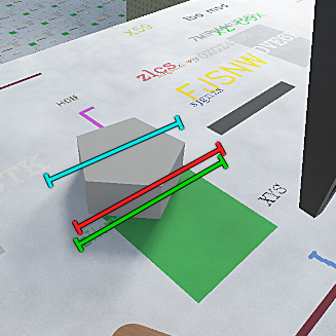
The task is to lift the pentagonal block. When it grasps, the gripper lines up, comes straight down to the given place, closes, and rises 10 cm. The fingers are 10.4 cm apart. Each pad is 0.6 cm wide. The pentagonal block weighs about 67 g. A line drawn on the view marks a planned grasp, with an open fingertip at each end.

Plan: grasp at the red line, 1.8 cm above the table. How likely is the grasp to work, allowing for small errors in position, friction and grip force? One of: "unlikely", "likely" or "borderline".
unlikely
